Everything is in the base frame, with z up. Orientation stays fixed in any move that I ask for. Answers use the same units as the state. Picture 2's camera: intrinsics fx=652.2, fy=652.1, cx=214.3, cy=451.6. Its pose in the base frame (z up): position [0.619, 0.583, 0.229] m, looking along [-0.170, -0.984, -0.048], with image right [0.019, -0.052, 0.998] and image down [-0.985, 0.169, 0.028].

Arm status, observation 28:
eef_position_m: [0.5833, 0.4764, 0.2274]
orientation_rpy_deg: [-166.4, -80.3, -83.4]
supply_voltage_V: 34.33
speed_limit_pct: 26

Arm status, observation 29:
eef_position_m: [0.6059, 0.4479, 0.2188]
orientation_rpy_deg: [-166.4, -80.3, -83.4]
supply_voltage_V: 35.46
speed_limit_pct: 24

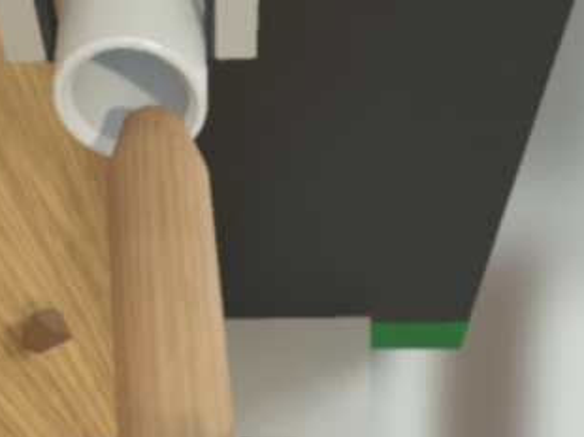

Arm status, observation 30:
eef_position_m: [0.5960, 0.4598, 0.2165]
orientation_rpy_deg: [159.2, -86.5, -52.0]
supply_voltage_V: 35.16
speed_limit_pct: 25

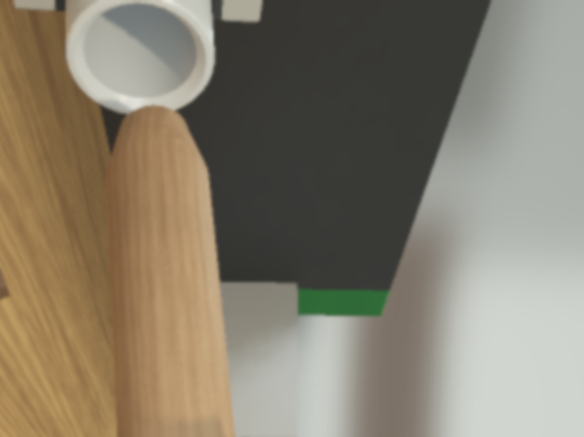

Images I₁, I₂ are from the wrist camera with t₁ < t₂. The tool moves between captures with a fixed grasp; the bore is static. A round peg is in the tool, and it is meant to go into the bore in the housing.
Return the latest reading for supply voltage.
35.16 V
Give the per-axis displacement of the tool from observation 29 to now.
[-0.0099, 0.0119, -0.0023]
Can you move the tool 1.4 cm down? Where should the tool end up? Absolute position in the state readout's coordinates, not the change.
[0.5960, 0.4598, 0.2025]
